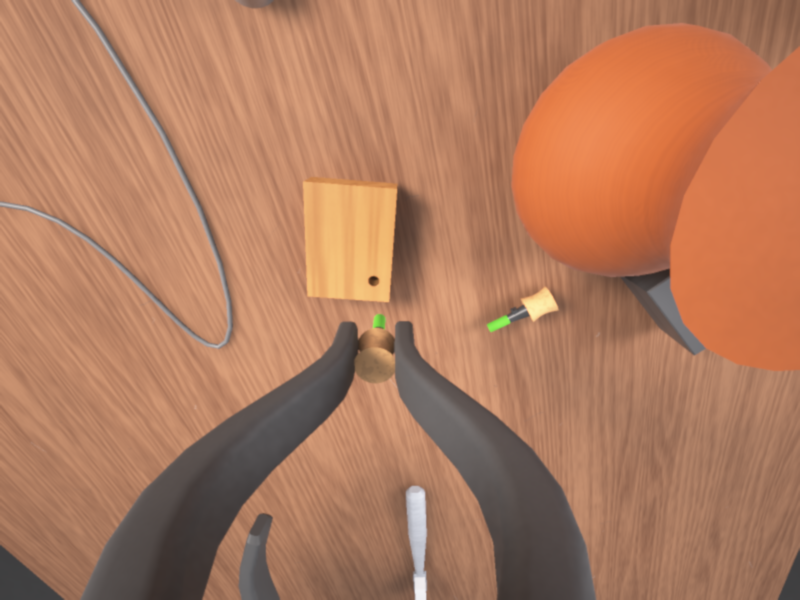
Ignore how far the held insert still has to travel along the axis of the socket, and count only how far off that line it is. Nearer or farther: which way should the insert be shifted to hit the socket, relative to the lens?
Nearer

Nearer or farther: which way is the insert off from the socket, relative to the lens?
Farther

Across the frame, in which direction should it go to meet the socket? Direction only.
left

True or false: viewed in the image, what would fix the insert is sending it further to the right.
False

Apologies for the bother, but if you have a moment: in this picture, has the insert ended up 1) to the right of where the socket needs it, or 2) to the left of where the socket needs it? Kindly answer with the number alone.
1

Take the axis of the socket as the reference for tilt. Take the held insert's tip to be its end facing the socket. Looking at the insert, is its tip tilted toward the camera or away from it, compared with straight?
away

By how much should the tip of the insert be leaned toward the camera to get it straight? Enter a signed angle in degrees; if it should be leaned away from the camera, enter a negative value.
3°

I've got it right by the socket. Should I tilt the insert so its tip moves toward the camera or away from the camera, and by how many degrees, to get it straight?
Tip toward the camera, 3°
